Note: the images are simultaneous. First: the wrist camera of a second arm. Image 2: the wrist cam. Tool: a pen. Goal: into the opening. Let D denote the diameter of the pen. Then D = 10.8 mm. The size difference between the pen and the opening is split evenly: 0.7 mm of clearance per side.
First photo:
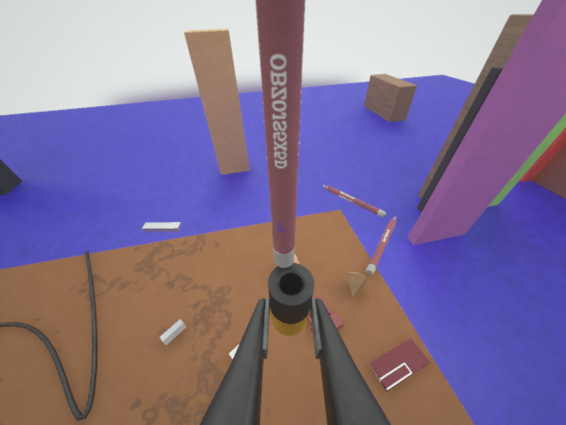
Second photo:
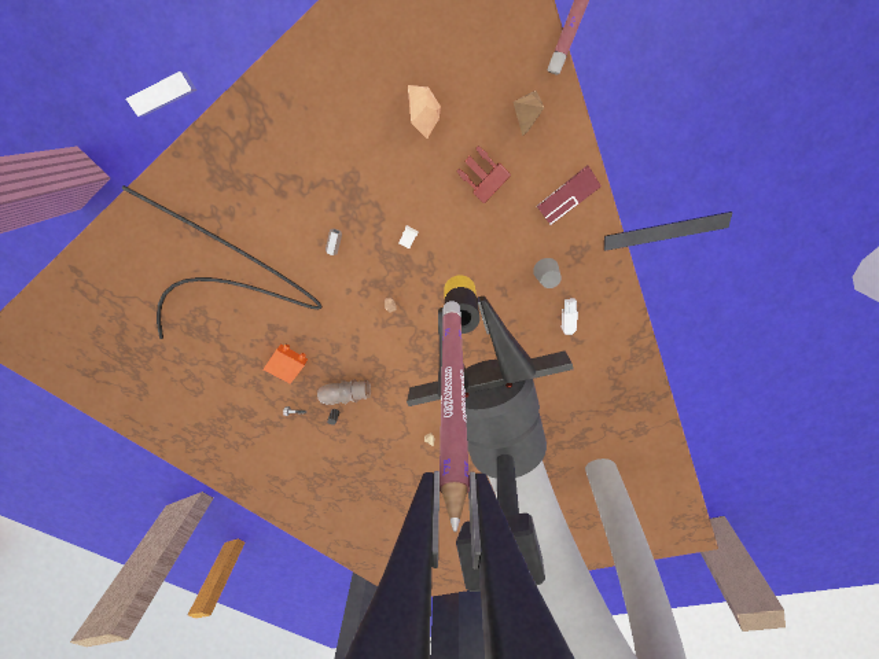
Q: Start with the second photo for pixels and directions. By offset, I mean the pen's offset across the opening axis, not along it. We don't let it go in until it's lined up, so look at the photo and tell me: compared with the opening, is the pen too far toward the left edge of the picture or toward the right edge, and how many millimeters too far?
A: Toward the left edge, 6.2 mm
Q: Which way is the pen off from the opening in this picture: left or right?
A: left
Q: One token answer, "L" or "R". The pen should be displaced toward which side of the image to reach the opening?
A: R
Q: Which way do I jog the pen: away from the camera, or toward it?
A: away
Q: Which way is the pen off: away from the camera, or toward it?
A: toward
